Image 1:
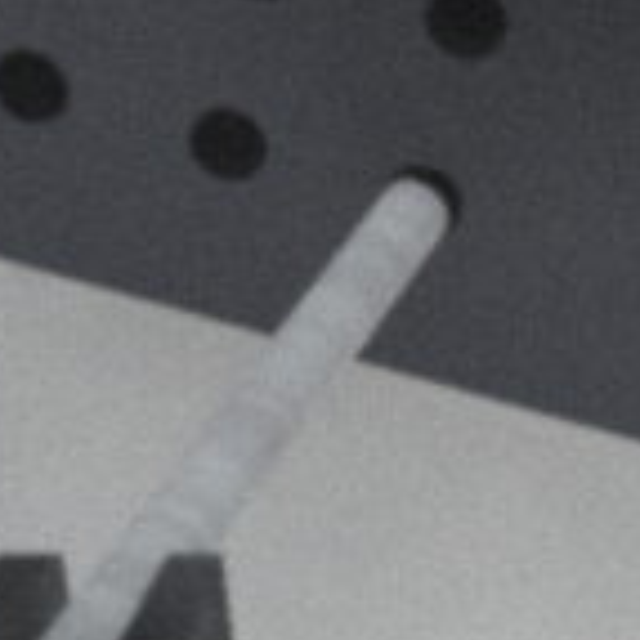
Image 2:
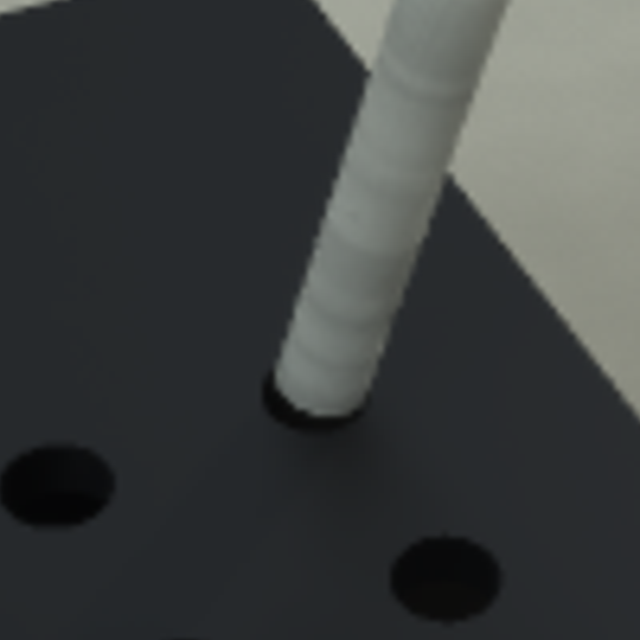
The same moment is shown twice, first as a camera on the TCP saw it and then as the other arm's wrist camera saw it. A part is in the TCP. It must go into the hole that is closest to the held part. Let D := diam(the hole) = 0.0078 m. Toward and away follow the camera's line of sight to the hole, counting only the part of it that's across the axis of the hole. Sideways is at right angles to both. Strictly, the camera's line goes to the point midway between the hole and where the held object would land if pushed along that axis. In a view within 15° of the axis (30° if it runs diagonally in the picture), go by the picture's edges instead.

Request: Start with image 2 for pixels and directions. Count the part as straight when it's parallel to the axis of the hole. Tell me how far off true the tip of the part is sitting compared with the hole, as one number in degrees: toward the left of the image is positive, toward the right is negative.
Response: 11°

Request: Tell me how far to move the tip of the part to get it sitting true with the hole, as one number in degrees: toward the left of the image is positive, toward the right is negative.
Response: -11°

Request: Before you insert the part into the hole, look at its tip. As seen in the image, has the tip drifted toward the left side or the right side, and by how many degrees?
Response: The left side, 11 degrees

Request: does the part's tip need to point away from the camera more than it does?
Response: no

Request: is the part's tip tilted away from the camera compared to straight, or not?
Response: yes

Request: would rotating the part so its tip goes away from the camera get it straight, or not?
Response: no
